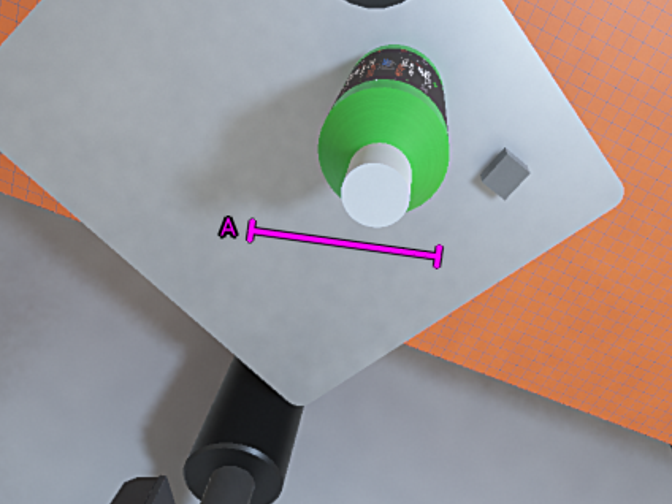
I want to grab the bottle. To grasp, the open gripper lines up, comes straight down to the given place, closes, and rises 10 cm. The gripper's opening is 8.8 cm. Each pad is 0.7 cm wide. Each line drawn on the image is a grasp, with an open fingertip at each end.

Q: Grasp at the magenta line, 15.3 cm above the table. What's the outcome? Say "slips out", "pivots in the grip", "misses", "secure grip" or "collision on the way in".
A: misses
